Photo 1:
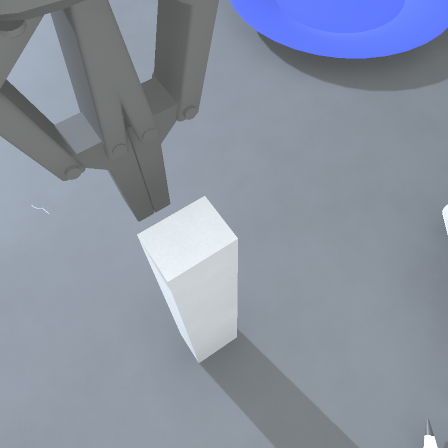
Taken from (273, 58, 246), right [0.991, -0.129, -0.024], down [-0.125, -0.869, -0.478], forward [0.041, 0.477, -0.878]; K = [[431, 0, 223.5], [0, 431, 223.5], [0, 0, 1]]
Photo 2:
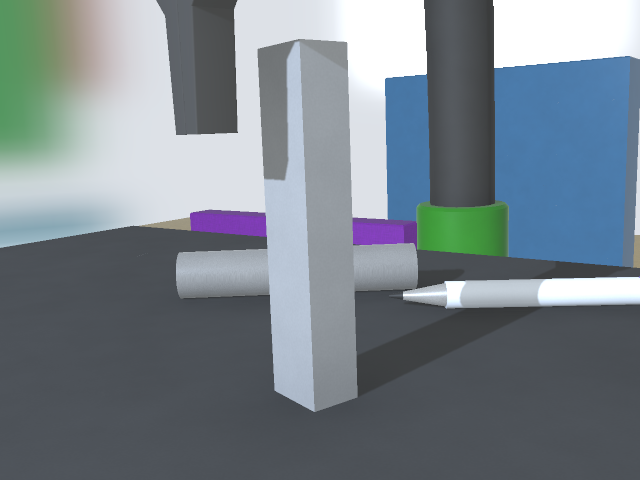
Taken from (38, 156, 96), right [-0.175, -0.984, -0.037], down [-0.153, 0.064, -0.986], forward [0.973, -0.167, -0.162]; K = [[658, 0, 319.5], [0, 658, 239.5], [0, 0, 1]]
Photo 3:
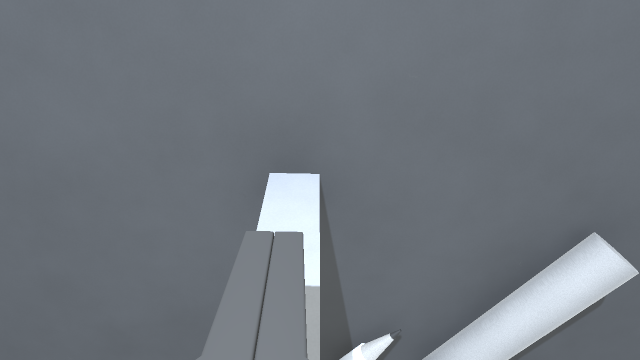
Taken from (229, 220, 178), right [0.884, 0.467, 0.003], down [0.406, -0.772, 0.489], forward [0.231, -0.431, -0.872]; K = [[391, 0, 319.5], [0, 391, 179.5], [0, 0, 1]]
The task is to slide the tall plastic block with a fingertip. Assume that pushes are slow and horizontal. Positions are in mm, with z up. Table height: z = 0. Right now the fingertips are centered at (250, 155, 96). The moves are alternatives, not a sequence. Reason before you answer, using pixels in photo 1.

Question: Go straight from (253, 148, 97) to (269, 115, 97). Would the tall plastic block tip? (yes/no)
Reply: Center of mass: (201, 300)
Path: (154, 213) to (203, 284)
The push is 97 mm up, and the edge of the base is 10 mm past the center of mass.
Tipping takes table friction over about 0.1, and most tables have more.
Answer: yes

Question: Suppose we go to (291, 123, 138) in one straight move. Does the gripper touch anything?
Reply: Path of the gripper's tip: (146, 200) to (263, 201)
Height above the table: 96 mm to 138 mm
After 29 mm, a finger hits the tall plastic block at (195, 200).
Answer: Yes.
